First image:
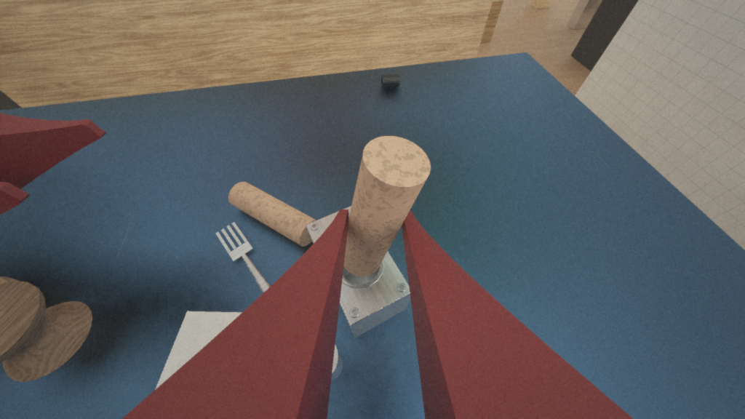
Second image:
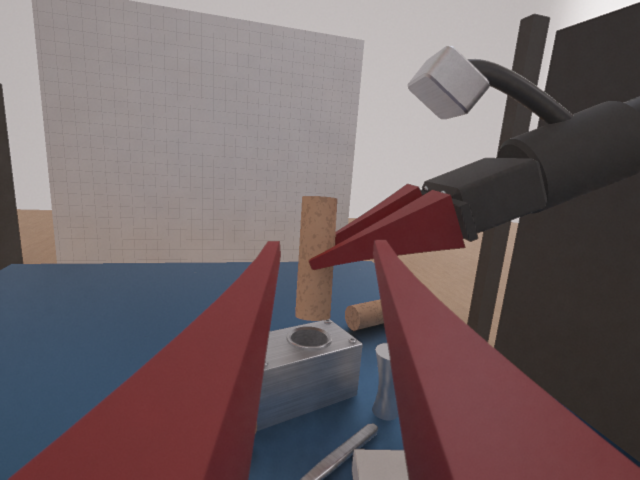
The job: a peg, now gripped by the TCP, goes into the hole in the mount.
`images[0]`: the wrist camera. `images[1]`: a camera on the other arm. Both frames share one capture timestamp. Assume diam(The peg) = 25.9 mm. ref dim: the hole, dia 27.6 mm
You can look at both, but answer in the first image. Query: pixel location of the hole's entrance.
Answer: (359, 263)

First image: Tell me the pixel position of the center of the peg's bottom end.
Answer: (361, 256)

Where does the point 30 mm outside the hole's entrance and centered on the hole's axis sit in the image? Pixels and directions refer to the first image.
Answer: (357, 243)

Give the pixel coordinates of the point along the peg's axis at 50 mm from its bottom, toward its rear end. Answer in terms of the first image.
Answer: (377, 214)

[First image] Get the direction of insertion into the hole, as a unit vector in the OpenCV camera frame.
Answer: [0.01, 0.57, 0.82]

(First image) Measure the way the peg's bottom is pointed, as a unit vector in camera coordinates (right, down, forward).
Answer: [-0.19, 0.56, 0.81]

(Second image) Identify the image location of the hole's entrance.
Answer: (309, 336)

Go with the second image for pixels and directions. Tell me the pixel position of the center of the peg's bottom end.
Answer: (312, 316)

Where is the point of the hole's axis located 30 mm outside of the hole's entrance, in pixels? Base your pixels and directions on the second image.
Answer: (312, 298)

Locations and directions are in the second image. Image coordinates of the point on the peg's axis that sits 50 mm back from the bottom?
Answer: (316, 248)

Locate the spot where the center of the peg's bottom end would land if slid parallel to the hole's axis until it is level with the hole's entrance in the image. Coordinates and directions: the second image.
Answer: (311, 334)

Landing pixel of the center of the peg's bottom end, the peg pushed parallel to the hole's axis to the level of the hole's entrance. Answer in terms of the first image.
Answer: (362, 266)

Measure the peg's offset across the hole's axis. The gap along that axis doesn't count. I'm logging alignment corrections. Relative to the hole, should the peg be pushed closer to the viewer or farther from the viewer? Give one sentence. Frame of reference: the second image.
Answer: It should be pushed closer to the viewer.

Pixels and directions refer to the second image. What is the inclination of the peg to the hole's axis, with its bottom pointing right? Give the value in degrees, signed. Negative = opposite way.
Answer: +1

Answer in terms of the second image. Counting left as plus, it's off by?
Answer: -1.4 mm

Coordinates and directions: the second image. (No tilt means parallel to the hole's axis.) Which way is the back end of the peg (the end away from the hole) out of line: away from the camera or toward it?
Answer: Away from the camera

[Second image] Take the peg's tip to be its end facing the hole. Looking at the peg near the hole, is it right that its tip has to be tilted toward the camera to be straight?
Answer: No
